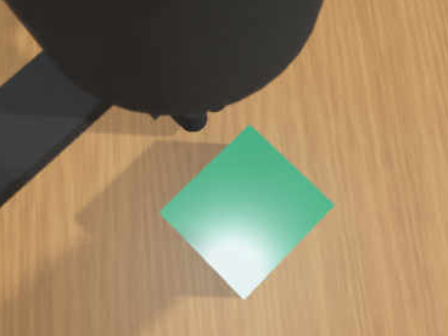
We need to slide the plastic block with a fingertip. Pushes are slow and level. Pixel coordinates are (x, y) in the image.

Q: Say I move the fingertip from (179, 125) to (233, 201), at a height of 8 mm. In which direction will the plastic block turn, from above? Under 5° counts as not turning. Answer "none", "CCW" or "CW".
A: none
